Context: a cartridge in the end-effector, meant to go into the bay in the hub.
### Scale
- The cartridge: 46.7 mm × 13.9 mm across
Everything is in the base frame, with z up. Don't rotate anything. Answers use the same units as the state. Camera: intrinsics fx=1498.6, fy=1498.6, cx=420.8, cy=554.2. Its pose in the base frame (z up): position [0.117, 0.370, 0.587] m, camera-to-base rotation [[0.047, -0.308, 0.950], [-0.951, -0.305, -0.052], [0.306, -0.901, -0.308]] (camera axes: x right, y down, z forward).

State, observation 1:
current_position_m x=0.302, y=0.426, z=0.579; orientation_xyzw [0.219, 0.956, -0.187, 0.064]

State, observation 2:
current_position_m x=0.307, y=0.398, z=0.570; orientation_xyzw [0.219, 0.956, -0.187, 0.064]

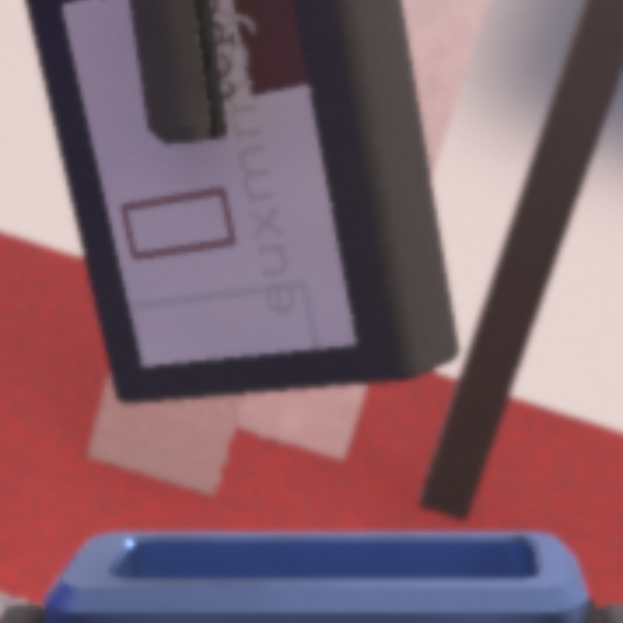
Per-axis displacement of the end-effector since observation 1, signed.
x=0.005, y=-0.028, z=-0.009
